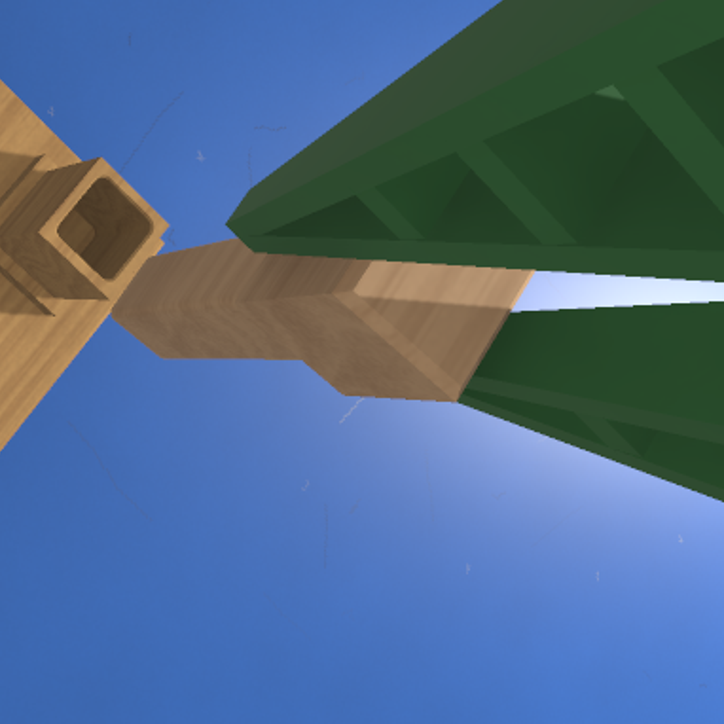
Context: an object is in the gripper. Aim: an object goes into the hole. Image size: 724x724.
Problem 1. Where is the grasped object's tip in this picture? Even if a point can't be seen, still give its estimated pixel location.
(156, 307)

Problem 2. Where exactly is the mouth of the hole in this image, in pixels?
(105, 228)

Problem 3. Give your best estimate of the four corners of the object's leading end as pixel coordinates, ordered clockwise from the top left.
(150, 260), (199, 301), (162, 354), (112, 313)

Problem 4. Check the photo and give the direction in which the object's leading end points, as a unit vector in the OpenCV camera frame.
[-0.33, 0.05, 0.94]

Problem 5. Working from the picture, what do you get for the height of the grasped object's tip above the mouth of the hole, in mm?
6.1

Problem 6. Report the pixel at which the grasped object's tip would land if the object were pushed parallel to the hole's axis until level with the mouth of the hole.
(137, 306)

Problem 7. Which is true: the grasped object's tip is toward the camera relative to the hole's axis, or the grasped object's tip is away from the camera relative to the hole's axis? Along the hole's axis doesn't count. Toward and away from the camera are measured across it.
away

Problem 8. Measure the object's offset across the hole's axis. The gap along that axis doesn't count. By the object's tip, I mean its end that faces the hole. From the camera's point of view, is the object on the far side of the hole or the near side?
The far side

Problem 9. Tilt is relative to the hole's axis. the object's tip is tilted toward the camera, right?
no

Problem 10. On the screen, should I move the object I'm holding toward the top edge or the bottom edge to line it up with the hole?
top

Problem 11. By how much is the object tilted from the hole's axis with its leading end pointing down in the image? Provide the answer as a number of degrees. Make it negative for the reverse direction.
3

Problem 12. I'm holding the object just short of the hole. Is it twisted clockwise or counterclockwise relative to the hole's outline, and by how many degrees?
Counterclockwise, 3 degrees.

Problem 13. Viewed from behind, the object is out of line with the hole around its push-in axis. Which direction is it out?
Counterclockwise

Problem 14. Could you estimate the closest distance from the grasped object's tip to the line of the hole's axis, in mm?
12.3
